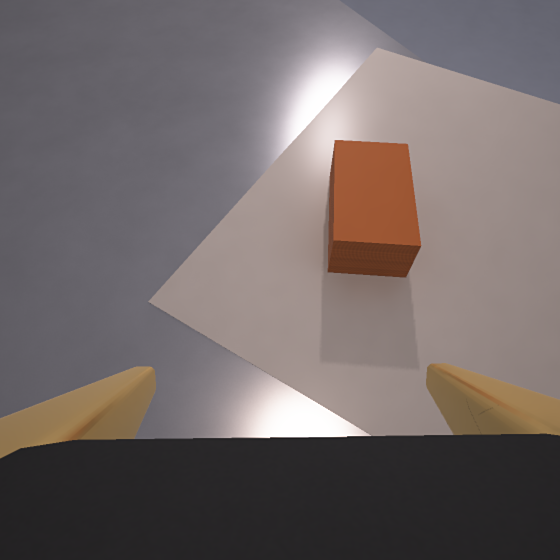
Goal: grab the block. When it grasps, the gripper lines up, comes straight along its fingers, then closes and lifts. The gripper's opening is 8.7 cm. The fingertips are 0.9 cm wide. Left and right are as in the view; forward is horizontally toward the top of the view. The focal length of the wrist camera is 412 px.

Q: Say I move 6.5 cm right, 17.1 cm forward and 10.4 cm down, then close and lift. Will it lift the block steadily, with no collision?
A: Yes.

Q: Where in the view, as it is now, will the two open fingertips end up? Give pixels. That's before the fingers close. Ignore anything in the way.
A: (312, 204) and (427, 203)

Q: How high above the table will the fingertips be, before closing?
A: 2.2 cm

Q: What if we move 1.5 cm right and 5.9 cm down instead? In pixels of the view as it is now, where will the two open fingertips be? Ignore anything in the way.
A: (224, 423) and (421, 421)

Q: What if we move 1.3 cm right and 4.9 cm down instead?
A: (216, 417) and (422, 415)

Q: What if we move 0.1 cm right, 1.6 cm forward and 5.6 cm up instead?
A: (110, 228) and (492, 224)

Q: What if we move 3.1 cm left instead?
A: (58, 378) and (330, 375)

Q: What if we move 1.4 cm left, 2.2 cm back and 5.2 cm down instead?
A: (144, 475) and (363, 471)
